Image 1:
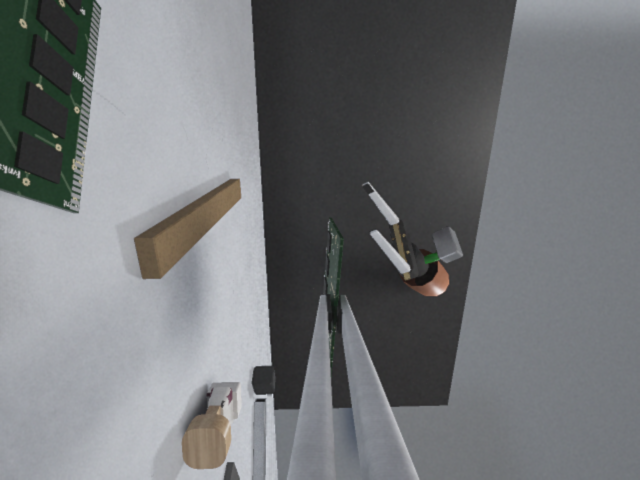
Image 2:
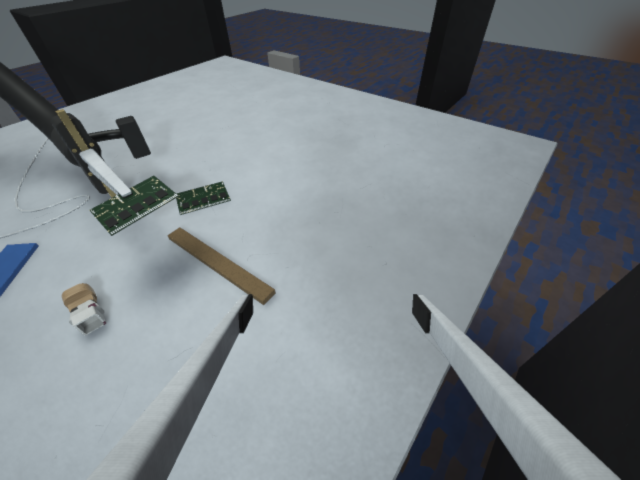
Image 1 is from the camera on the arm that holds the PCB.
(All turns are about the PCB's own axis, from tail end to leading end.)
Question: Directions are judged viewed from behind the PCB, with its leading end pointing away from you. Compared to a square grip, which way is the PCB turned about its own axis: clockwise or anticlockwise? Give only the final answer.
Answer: Clockwise

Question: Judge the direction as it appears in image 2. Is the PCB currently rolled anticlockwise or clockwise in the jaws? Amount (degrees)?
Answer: 4 degrees anticlockwise

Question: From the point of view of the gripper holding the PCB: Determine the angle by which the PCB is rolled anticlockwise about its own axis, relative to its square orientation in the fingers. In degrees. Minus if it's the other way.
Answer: -4
